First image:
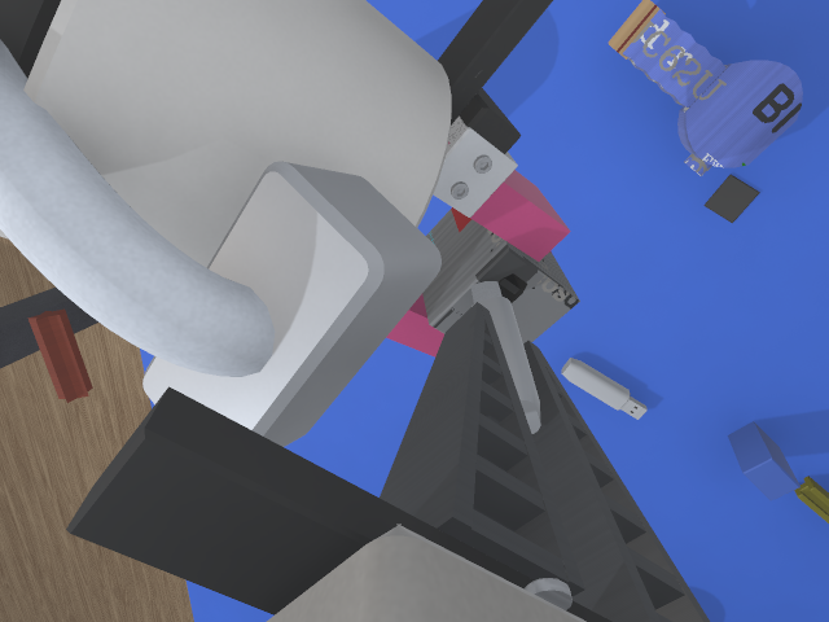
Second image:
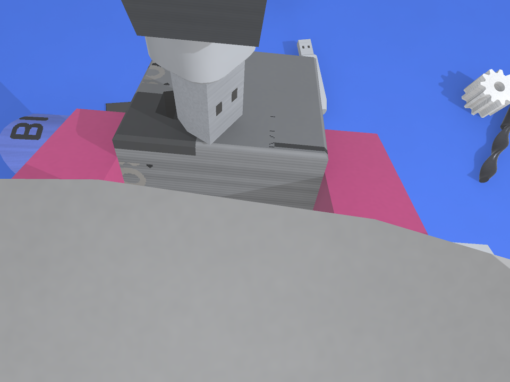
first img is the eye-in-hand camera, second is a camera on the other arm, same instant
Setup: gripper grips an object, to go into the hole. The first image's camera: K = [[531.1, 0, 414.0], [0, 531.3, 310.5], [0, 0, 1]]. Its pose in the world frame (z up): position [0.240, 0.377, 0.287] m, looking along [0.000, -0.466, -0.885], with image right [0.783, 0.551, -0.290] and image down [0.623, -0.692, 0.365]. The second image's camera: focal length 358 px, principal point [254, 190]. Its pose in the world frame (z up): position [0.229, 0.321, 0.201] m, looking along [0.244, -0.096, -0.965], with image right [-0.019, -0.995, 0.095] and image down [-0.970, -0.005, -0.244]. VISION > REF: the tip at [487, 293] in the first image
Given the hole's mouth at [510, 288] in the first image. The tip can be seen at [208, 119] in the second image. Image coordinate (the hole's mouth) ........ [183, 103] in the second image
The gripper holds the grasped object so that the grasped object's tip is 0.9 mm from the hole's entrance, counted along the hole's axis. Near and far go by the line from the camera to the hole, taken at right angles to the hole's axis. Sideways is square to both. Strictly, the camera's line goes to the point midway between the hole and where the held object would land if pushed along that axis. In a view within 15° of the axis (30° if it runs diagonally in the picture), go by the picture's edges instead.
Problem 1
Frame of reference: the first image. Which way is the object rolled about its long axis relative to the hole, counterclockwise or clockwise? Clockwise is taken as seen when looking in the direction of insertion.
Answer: clockwise

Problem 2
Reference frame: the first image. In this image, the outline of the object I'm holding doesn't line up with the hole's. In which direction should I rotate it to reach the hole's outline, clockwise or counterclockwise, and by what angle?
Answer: Counterclockwise, 31.2°.

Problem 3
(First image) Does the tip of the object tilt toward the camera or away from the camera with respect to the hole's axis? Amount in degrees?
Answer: away, 7.4 degrees

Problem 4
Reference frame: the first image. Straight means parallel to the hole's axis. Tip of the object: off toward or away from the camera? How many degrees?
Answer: Away, 7.4°

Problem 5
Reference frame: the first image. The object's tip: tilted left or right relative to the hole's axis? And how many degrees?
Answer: right, 3.5 degrees

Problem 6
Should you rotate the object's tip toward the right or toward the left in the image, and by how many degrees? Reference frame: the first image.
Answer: Toward the left, 3.5°
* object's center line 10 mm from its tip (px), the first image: [491, 312]
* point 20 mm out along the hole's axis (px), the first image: [530, 334]
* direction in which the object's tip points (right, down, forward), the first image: [0.00, -0.54, 0.84]
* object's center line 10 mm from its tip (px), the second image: [204, 64]
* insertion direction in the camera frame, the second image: [-0.08, 0.67, 0.74]
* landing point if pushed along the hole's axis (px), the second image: [208, 124]
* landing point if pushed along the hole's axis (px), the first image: [486, 291]
